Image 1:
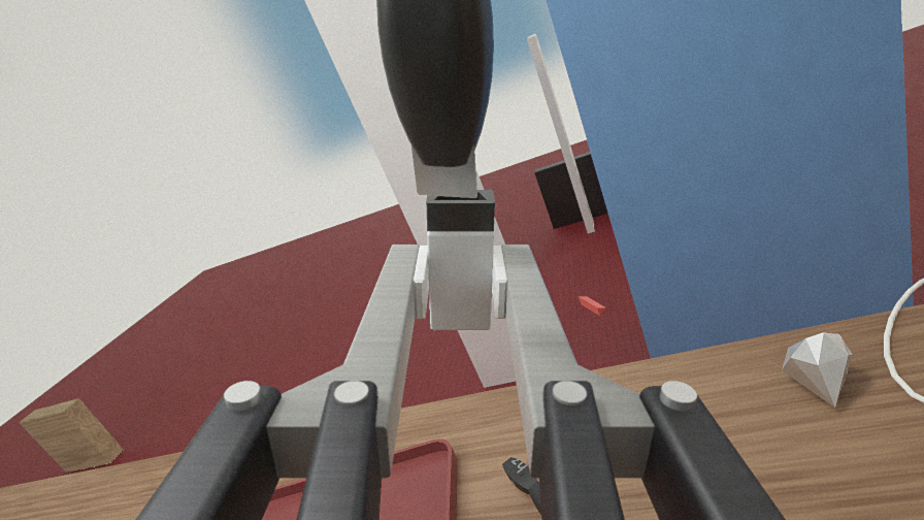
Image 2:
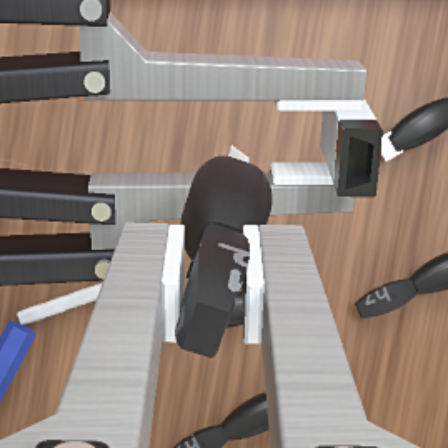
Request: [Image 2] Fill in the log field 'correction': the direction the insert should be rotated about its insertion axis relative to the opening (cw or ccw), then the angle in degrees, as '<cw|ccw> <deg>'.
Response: ccw 16
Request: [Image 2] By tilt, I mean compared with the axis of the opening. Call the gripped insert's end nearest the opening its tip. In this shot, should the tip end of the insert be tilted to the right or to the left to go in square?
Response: It should be tilted to the left.
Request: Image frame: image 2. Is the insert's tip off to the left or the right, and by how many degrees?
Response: The right, 3°
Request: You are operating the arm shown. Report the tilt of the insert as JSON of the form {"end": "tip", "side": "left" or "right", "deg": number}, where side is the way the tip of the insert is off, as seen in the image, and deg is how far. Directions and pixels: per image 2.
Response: {"end": "tip", "side": "right", "deg": 3}
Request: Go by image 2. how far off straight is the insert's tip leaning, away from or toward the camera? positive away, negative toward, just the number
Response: +5°
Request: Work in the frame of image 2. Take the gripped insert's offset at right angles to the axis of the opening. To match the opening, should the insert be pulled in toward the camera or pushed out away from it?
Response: Pushed out
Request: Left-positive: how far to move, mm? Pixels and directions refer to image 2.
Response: -25.5 mm
